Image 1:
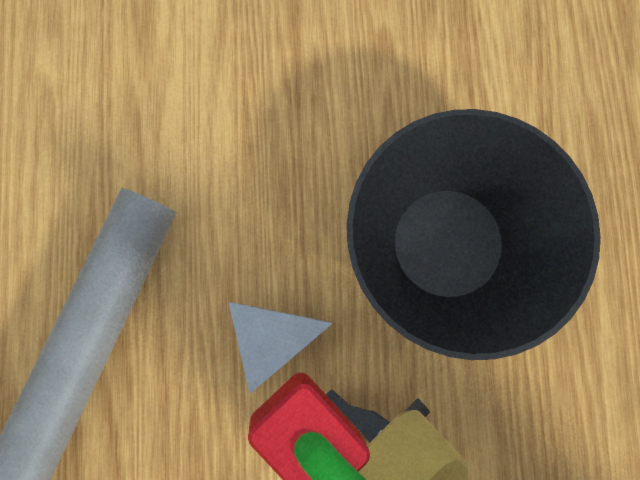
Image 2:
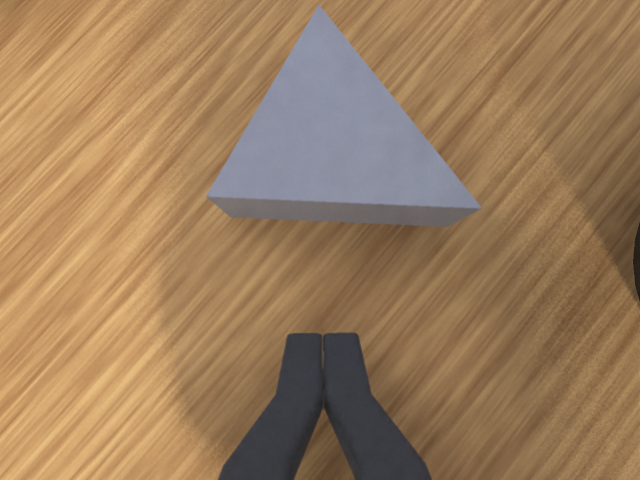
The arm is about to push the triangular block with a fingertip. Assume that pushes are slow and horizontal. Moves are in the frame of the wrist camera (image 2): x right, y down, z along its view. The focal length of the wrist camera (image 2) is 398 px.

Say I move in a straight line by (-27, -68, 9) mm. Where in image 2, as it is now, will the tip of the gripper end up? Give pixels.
(231, 107)

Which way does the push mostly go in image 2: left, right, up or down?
up

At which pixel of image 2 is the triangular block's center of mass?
(333, 152)

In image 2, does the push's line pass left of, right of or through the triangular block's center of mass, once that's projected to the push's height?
Left of it

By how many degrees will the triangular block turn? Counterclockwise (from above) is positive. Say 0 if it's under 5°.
-49
